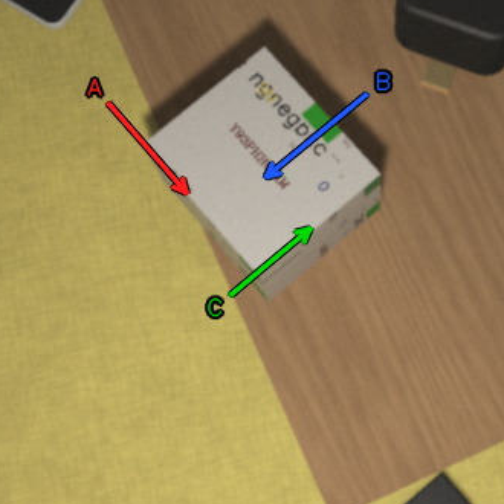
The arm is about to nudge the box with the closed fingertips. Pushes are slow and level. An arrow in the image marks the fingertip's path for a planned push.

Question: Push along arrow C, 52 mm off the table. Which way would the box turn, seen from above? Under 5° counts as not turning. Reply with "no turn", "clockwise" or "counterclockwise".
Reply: counterclockwise
